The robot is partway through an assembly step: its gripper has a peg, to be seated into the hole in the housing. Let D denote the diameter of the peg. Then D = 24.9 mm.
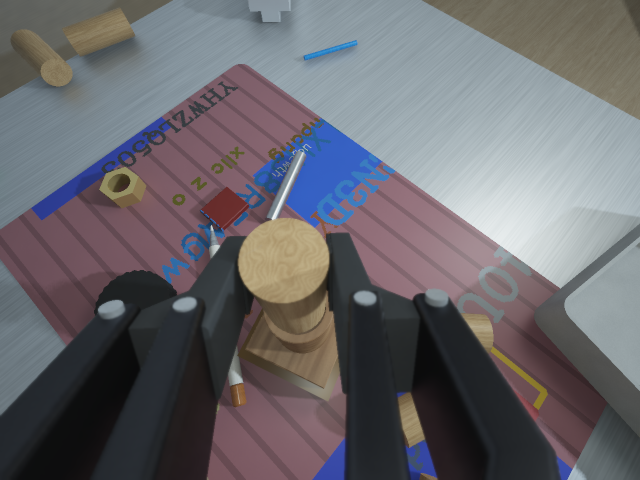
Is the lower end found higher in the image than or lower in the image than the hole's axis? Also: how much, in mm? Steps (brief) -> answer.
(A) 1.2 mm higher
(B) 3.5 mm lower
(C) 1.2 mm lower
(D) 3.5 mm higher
Lower end at (296, 303), hole at (298, 306)
Gap along the axis ≈ 12.5 mm
Pushed straight in, it lands at (297, 309)
Its miss has a component of 2.6 px toward the bottom of the picture
Scale that way ≈ 2.18 px/mm
Offset = 2.6 / 2.18 = 1.2 mm
Answer: C
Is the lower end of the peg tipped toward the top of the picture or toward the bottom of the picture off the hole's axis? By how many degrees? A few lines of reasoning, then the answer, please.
Lower end at (296, 303)
50 mm back along its center line: (285, 264)
If it were straight, that would be at (285, 264)
The difference has a component of 0.0 px toward the bottom of the picture
At about 3.29 px/mm, that's 0.0 / 3.29 = 0.0 mm
Its top leans asin(0.0 / 50) = 0° that way
Answer: 0°
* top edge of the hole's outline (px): (299, 280)
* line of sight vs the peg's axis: 13°
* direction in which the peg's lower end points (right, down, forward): [0.00, 0.40, 0.92]
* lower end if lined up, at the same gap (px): (296, 300)
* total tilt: 0°
